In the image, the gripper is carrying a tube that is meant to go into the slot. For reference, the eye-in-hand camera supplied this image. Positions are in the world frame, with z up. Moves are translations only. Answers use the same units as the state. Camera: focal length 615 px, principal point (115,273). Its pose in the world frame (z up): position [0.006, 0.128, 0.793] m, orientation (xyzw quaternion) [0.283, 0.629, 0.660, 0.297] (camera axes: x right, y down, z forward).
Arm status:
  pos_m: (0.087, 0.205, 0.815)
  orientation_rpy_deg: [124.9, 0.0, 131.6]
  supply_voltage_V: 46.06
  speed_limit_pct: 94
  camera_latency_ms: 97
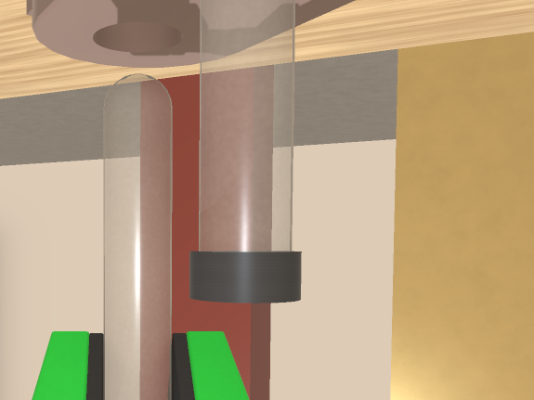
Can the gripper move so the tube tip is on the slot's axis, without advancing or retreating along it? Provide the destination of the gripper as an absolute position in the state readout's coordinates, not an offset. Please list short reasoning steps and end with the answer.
Now at (0.087, 0.205, 0.815)
Move by (-0.001, -0.001, 0.000)
x: 0.087 - 0.001 = 0.086
y: 0.205 - 0.001 = 0.204
z: 0.815 + 0.000 = 0.815
Answer: (0.086, 0.204, 0.815)
